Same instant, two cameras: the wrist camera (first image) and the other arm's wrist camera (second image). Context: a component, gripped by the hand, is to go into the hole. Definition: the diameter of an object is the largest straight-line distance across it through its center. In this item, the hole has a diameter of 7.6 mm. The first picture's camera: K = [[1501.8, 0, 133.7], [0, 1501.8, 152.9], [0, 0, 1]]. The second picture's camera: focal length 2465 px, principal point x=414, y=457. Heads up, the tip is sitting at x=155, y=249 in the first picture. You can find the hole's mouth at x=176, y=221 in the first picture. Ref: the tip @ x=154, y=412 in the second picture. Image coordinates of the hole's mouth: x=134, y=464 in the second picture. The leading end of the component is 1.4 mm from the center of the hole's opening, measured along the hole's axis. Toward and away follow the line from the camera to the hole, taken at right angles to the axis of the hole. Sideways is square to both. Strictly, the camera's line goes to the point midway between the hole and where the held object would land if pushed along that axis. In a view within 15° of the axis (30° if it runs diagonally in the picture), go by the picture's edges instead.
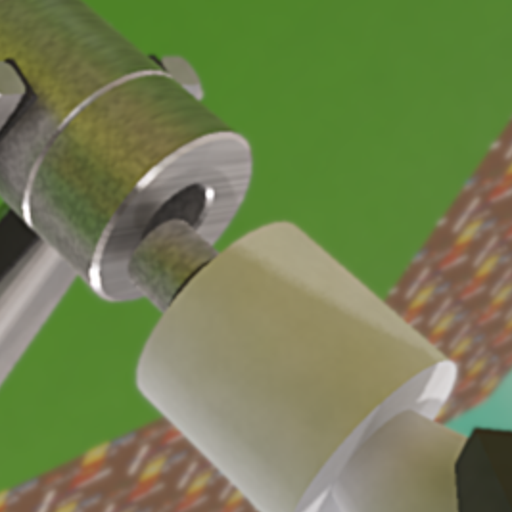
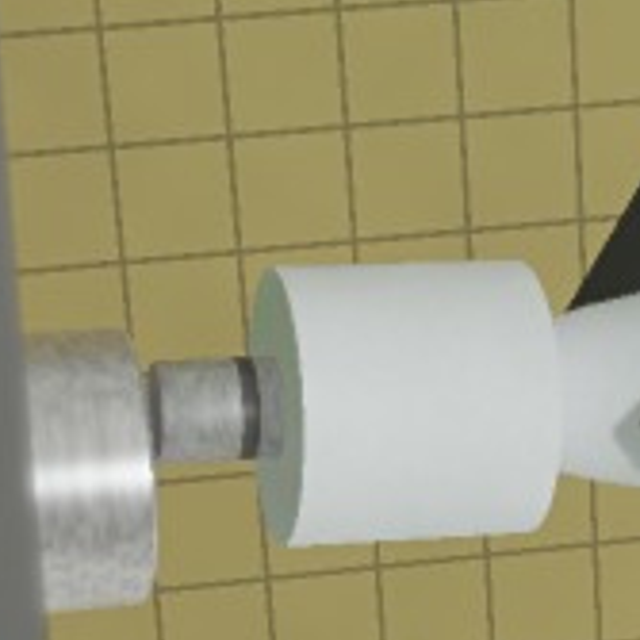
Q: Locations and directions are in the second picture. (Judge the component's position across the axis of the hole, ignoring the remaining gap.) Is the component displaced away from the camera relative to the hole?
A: No
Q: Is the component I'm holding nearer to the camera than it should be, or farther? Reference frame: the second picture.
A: It's nearer than it should be.
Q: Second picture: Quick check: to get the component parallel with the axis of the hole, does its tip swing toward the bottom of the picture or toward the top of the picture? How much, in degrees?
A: down, 2°
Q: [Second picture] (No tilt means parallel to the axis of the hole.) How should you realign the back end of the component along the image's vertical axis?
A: Tilt it up
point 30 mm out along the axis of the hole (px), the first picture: x=439, y=465
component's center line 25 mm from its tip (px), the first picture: x=376, y=456
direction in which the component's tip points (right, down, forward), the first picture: [-0.66, -0.60, 0.46]
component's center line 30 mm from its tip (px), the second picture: x=594, y=393
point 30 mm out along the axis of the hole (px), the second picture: x=569, y=429
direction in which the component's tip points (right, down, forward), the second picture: [-0.97, 0.05, -0.25]
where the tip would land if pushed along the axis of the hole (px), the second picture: x=133, y=414
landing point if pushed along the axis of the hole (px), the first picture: x=145, y=239
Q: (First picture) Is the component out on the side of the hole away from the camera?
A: No
